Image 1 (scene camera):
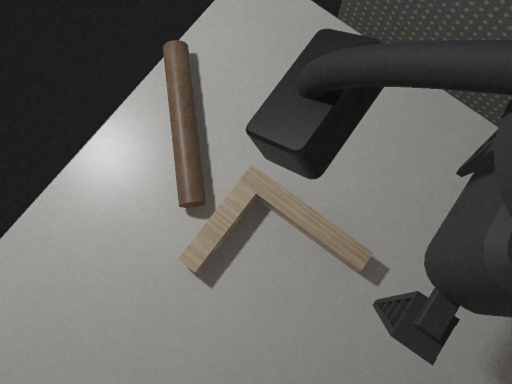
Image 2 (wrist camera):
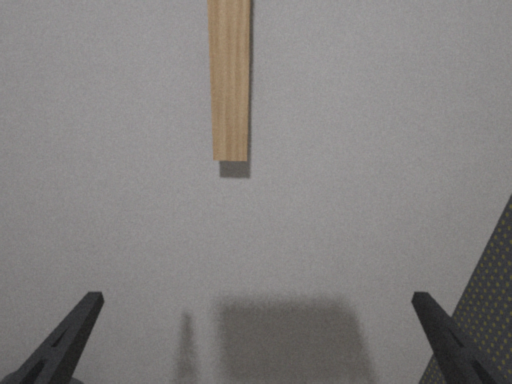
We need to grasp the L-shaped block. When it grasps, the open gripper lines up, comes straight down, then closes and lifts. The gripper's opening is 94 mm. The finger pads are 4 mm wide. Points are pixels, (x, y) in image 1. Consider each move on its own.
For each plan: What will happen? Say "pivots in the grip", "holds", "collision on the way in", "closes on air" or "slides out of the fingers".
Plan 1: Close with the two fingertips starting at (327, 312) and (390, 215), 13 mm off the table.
holds
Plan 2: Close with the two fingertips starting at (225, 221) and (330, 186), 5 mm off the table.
collision on the way in
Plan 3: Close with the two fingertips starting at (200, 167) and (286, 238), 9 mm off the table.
collision on the way in
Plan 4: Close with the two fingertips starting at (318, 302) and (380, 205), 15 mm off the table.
holds
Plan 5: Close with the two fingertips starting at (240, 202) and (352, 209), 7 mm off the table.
collision on the way in
